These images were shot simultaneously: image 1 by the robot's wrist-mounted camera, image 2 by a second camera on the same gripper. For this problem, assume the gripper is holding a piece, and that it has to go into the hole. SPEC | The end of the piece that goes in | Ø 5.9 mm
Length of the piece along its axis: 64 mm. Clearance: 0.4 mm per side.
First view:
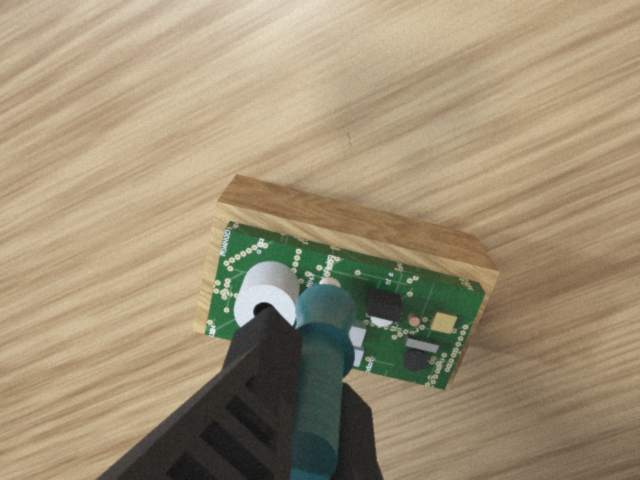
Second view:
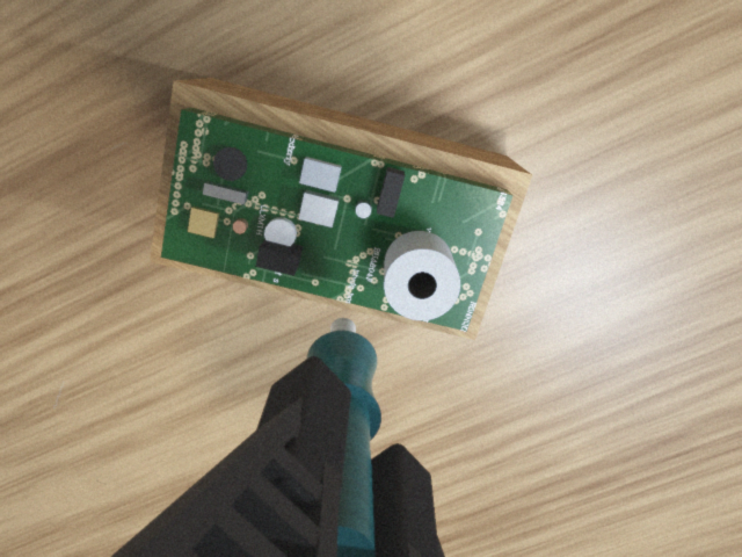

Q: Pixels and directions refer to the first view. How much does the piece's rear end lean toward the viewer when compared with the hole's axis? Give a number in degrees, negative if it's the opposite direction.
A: 2.7
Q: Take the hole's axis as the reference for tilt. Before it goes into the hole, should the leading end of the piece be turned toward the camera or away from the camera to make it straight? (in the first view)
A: toward
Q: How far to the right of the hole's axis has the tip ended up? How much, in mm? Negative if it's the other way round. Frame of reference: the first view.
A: 16.4
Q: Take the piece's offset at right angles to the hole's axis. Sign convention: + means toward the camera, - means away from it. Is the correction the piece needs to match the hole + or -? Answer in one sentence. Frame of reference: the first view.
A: The correction is -.
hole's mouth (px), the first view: [264, 312]
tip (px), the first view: [329, 287]
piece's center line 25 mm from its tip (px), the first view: [322, 333]
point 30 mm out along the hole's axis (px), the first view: [247, 379]
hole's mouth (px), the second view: [422, 285]
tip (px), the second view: [343, 328]
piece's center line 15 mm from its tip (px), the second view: [341, 362]
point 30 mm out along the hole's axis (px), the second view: [432, 344]
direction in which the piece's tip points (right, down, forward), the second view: [-0.03, -0.39, 0.92]
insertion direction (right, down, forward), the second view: [0.02, -0.34, 0.94]
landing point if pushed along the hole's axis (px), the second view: [343, 323]
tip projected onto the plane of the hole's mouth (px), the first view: [329, 282]
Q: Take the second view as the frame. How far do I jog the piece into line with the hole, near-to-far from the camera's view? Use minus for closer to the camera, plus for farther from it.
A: -9.6 mm
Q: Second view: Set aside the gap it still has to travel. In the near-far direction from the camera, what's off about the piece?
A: It's too far from the camera.
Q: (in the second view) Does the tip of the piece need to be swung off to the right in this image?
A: Yes.
